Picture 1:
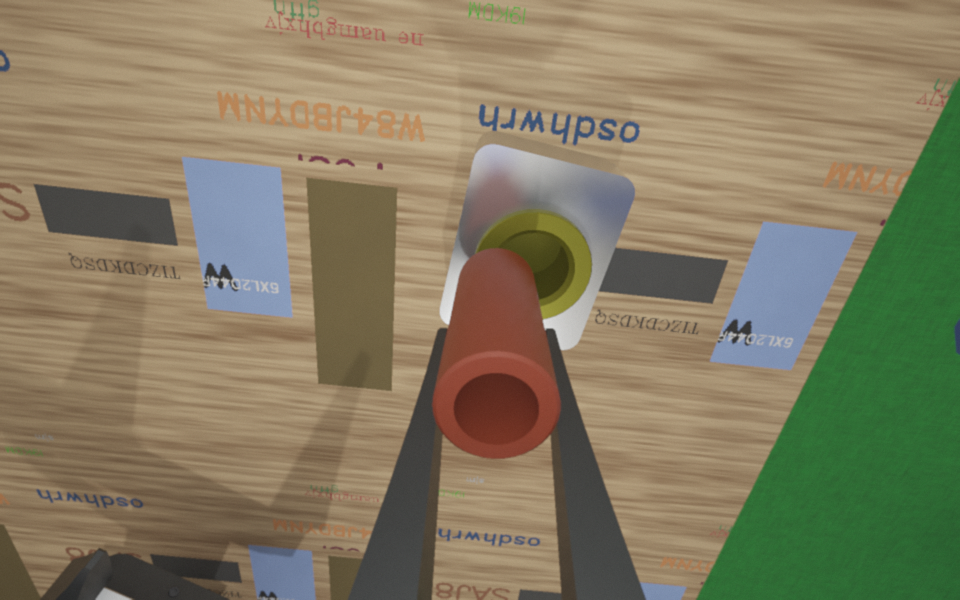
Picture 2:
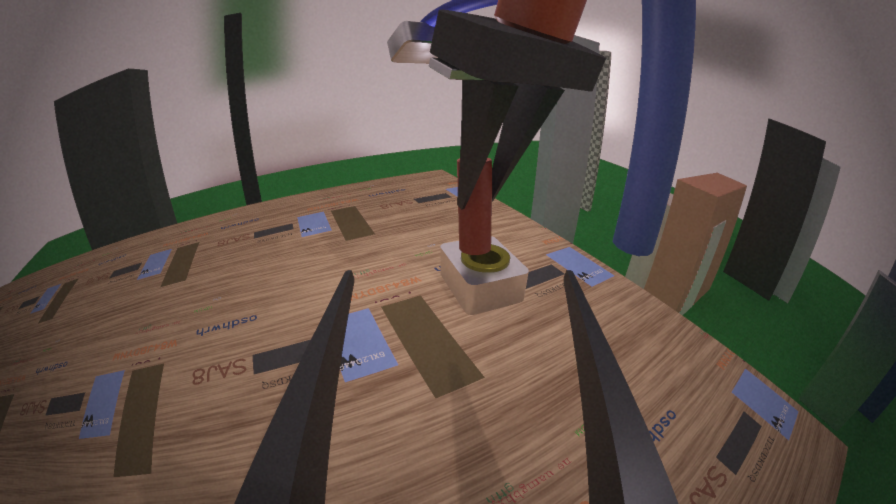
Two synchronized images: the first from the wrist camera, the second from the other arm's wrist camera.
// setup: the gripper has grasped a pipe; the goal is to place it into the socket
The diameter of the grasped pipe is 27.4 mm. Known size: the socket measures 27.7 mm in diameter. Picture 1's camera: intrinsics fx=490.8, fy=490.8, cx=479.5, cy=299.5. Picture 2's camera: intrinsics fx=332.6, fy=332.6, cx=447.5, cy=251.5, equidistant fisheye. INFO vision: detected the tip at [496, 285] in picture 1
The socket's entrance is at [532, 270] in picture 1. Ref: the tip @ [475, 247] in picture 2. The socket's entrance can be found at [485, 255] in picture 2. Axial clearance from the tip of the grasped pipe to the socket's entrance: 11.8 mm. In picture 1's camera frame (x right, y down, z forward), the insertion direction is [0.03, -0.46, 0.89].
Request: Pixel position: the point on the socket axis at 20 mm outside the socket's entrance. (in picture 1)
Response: [536, 293]

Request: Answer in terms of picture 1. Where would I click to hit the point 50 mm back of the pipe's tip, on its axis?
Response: [496, 352]

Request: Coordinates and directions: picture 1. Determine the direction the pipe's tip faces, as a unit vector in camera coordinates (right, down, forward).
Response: [0.03, -0.38, 0.93]

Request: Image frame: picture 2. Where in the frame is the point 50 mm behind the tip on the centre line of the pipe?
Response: [474, 191]

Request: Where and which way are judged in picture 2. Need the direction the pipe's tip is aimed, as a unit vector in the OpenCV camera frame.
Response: [0.04, 0.90, 0.44]

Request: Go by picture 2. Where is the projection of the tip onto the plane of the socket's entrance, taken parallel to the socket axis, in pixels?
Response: [474, 259]

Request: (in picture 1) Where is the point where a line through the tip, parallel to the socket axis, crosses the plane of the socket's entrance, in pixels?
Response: [496, 271]

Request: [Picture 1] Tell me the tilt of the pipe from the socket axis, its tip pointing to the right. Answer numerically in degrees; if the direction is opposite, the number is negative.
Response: -0.5

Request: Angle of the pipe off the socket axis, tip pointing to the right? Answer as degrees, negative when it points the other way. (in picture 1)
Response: -0.5

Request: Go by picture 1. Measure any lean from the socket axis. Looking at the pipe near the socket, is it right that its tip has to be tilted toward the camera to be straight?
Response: Yes

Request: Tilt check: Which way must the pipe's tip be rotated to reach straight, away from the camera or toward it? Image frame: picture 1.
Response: The tip must be rotated 4.9° toward the camera.

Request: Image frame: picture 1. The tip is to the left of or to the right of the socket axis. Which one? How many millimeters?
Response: Left, 13.6 mm
